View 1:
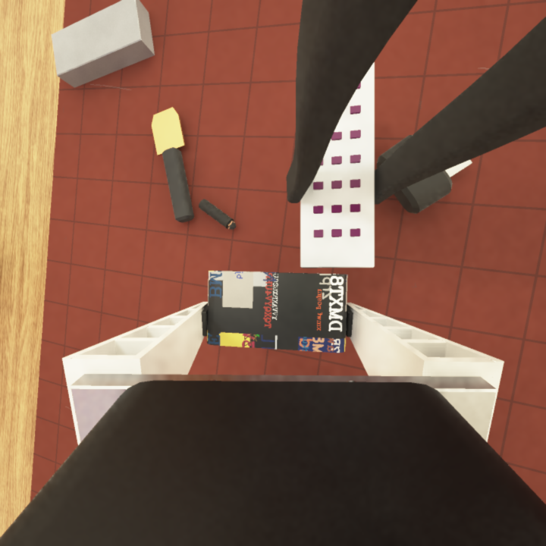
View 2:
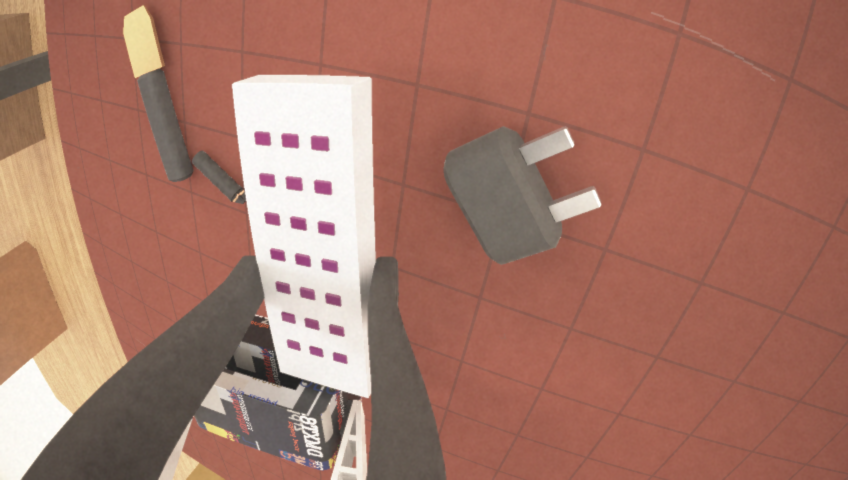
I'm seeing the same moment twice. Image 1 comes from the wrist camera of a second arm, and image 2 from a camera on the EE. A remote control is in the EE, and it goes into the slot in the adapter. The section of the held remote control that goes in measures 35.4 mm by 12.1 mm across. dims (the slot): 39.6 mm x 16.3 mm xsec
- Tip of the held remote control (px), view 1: (335, 267)
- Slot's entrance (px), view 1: (278, 272)
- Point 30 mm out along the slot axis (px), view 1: (279, 215)
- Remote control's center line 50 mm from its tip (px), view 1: (335, 171)
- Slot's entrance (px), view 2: (259, 362)
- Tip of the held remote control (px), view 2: (329, 374)
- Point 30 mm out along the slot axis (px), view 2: (246, 301)
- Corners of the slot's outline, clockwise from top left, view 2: (229, 337), (313, 361), (295, 390), (208, 363)
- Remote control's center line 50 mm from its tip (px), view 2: (314, 258)
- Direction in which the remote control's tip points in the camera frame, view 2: [-0.02, 0.87, 0.49]
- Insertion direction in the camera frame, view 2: [-0.05, 0.87, 0.49]
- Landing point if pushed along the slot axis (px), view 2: (330, 380)
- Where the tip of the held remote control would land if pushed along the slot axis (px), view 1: (335, 274)
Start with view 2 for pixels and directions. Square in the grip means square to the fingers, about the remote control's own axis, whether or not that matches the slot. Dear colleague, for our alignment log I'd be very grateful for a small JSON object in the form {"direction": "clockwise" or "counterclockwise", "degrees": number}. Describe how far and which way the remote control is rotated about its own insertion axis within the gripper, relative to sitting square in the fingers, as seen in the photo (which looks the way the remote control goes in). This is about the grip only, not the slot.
{"direction": "clockwise", "degrees": 17}
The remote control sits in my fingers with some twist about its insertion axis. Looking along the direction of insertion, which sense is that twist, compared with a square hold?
Clockwise
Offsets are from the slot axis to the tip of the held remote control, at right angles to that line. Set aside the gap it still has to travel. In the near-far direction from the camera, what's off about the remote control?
It's too near the camera.
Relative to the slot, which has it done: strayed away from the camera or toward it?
toward
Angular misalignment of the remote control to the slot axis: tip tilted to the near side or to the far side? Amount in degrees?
Near side, 1°
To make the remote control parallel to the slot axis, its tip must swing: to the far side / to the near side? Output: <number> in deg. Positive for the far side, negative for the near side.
+1
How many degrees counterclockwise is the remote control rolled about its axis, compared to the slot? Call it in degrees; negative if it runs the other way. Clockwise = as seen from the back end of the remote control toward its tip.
-4
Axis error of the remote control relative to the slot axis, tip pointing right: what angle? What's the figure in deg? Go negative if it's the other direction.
+1
